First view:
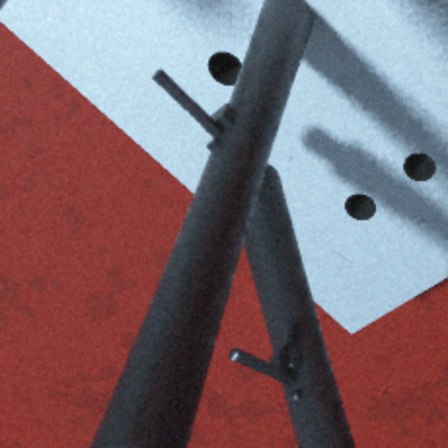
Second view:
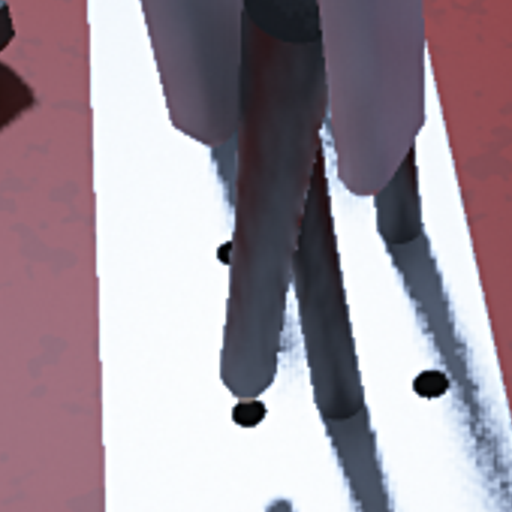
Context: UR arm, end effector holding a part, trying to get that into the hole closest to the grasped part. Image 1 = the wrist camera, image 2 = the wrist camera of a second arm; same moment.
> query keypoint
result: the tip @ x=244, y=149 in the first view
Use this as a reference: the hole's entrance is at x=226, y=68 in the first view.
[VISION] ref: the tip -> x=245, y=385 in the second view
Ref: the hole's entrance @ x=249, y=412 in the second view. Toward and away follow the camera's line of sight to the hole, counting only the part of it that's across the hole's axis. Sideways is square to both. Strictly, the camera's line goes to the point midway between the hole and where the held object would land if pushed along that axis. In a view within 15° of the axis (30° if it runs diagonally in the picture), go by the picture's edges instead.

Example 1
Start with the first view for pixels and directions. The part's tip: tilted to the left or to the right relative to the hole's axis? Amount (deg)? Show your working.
Tip at x=244, y=149
30 mm back along its center line: x=303, y=362
If it were straight, that would be at x=181, y=336
The difference has a component of 124.6 px to the right
At about 11.67 px/mm, that's 124.6 / 11.67 = 10.7 mm
Its tail end leans asin(10.7 / 30) = 21° that way, so its tip points to the left
Final answer: Left, 21 degrees
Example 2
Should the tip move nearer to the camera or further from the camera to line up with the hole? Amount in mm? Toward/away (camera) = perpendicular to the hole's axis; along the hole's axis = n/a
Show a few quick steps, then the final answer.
The first view: tip at x=244, y=149, hole at x=226, y=68
The second view: tip at x=245, y=385, hole at x=249, y=412
Let g be the gap along the axis, d the offset away from the first view's camera, and s the offset to the right in the first view
s ≈ 4.7 mm
In the first view it looks 6.6 mm out along the axis: 0.5 g + 0.87 d - 0.04 s = 6.6
In the second view it looks 2.7 mm out along the axis: 0.56 g - 0.23 d - 0.79 s = 2.7
Solving: g = 11.9 mm, d = 1.0 mm
Final answer: Nearer, 1.0 mm
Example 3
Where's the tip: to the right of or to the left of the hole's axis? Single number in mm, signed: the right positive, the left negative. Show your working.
Tip at x=244, y=149, hole at x=226, y=68
Gap along the axis ≈ 11.8 mm
Pushed straight in, it lands at x=262, y=95
Its miss has a component of 43.9 px to the right
Scale that way ≈ 9.36 px/mm
Offset = 43.9 / 9.36 = 4.7 mm
Final answer: 4.7
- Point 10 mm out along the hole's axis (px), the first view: x=207, y=113
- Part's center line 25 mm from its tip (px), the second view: x=256, y=298
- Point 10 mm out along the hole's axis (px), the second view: x=234, y=359
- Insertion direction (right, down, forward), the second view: [0.11, 0.53, 0.84]
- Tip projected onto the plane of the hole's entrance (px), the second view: x=262, y=447
